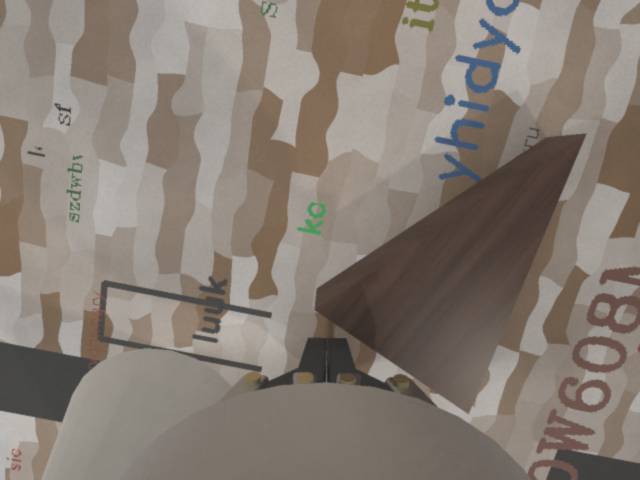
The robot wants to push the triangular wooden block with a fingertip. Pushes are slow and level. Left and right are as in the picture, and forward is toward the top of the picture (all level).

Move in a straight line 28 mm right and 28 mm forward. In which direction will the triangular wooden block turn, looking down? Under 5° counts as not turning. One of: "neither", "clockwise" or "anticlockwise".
clockwise
